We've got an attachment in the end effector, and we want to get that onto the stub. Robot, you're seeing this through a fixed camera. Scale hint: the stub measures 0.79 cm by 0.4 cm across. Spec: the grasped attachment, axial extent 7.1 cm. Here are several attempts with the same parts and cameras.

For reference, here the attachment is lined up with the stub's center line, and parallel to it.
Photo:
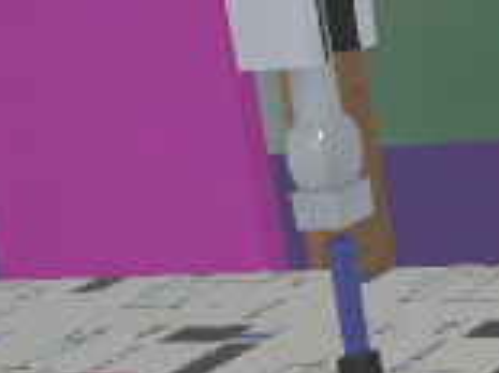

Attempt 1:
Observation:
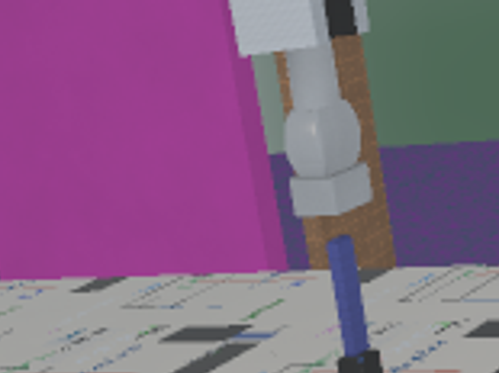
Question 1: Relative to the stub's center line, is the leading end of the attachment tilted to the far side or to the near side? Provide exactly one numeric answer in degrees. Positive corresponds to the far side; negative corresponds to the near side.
0
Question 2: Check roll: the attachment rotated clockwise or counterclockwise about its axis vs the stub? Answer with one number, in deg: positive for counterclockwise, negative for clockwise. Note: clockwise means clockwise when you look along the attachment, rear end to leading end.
0

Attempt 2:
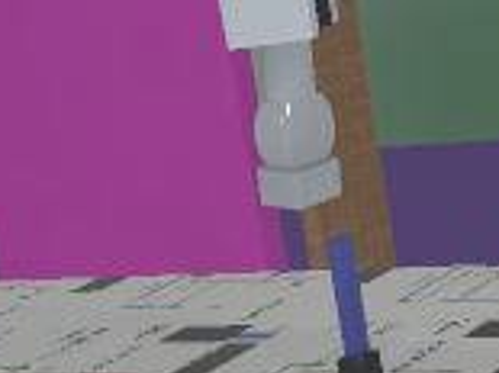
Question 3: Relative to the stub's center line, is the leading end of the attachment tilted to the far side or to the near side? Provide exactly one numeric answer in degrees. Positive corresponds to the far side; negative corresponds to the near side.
4
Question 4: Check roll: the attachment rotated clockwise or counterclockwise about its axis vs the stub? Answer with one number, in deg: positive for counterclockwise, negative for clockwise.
-6

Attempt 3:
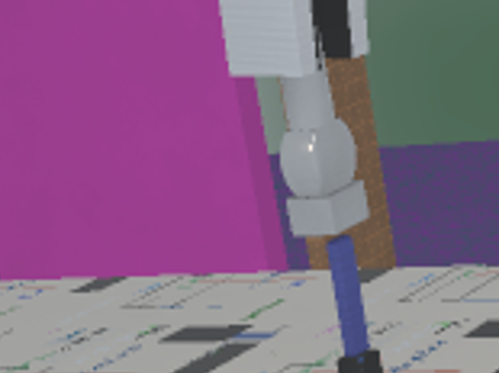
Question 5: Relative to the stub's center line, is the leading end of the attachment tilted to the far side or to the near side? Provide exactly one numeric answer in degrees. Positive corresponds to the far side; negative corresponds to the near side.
1
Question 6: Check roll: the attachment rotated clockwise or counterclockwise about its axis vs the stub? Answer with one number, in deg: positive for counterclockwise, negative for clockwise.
1

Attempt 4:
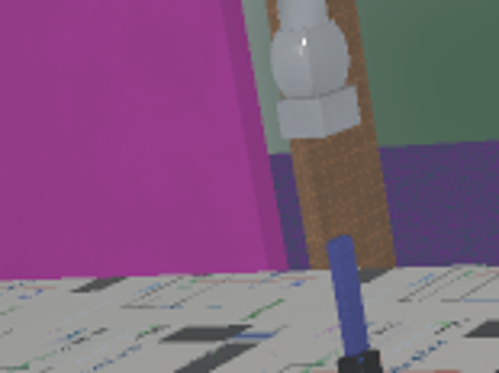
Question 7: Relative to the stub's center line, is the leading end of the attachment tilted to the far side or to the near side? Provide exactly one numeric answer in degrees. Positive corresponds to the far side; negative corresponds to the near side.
0
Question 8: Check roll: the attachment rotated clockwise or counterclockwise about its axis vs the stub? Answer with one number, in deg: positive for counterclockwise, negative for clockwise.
0

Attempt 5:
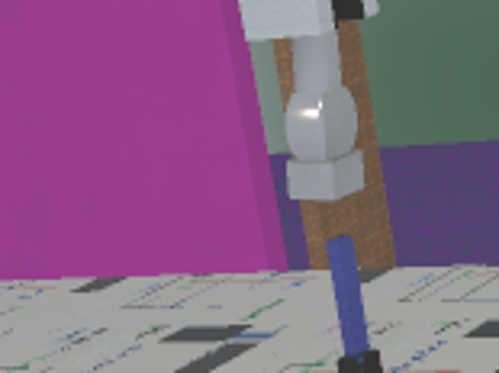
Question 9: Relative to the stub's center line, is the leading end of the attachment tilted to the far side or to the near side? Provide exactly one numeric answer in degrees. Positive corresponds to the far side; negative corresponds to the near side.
1
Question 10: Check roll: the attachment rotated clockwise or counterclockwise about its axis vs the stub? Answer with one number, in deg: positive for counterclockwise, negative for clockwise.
6
